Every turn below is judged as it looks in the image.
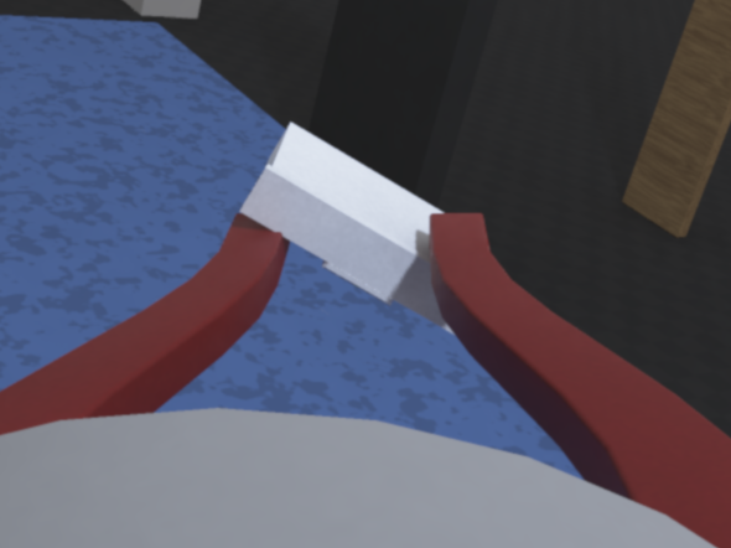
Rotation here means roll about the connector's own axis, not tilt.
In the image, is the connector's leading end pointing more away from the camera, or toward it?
away
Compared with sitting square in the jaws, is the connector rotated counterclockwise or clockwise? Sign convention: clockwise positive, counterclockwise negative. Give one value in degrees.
+32
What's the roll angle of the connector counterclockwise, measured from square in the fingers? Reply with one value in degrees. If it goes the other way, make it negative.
-32
